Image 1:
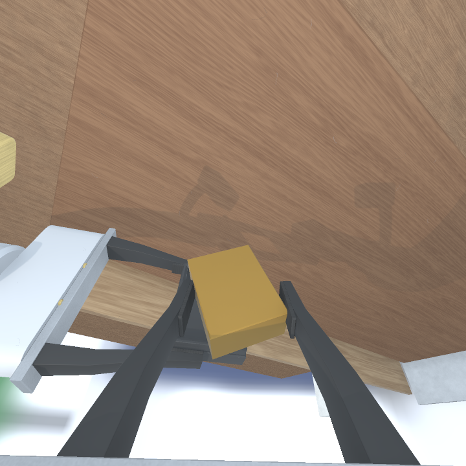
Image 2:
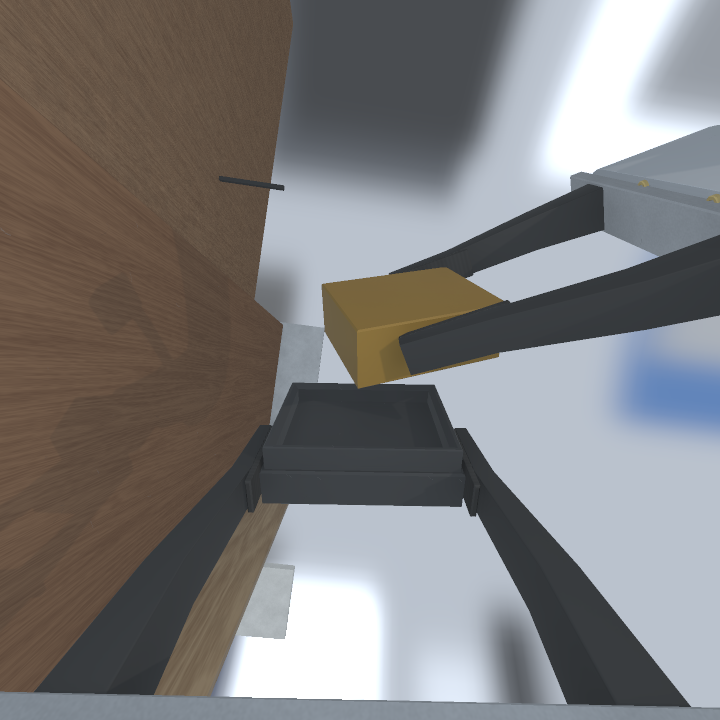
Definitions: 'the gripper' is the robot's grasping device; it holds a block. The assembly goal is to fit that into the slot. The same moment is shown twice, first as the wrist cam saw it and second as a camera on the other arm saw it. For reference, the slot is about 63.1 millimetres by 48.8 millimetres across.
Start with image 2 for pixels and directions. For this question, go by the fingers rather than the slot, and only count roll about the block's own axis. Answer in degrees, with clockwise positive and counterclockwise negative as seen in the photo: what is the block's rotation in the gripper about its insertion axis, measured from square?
-20°
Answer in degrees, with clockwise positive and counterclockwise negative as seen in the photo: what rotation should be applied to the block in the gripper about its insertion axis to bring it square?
+20°
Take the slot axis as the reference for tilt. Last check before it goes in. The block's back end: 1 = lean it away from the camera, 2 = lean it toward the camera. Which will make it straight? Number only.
1
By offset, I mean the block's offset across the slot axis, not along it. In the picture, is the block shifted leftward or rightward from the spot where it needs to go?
It's shifted rightward.
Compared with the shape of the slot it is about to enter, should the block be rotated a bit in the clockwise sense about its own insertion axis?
Yes
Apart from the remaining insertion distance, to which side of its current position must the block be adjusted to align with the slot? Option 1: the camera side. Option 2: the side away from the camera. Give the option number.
1
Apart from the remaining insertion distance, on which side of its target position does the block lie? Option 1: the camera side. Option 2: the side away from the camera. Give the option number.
2
